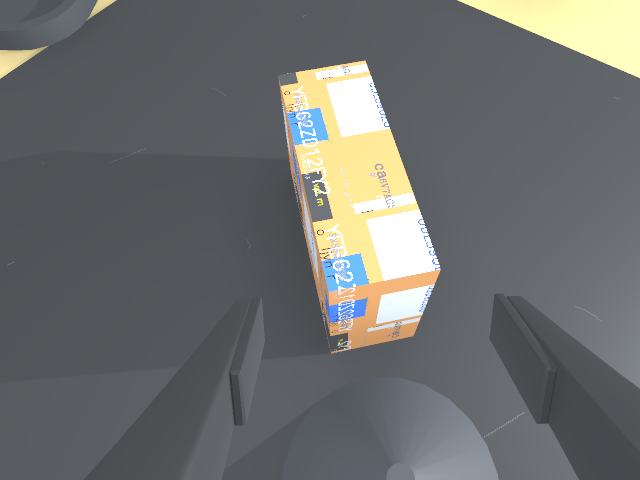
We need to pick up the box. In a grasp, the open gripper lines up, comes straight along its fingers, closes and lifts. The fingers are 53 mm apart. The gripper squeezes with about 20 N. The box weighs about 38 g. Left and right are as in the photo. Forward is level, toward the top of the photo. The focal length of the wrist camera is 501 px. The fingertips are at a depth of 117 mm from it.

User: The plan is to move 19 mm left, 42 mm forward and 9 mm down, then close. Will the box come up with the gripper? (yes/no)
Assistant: no
